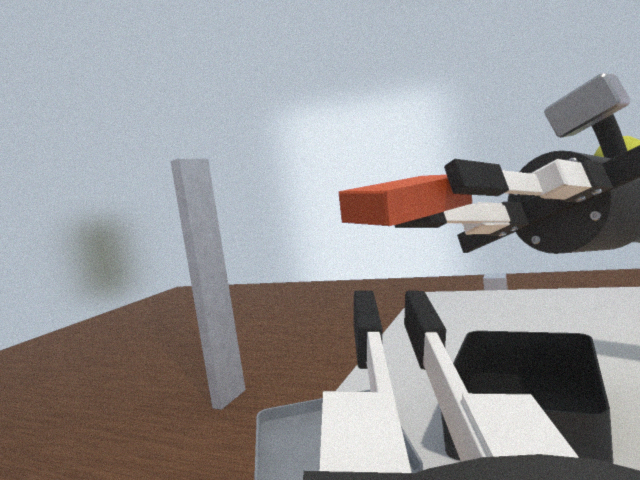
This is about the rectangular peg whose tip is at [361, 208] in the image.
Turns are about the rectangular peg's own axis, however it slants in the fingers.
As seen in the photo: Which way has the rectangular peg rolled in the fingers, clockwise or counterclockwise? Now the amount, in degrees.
Clockwise, 26 degrees
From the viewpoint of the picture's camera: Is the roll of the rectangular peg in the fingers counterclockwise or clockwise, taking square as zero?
Clockwise
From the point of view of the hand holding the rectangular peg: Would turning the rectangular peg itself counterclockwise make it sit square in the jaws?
No
